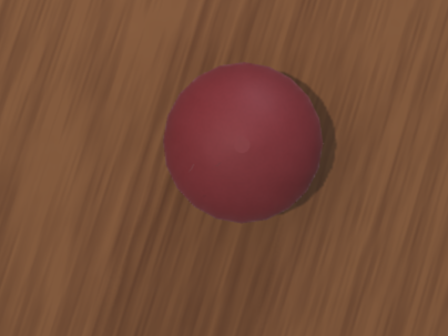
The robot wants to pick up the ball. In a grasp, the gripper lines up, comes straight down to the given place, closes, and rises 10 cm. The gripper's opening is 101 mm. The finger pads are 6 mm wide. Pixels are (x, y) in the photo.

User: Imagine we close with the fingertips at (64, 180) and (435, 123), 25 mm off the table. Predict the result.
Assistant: It's held firmly, and lifts cleanly.
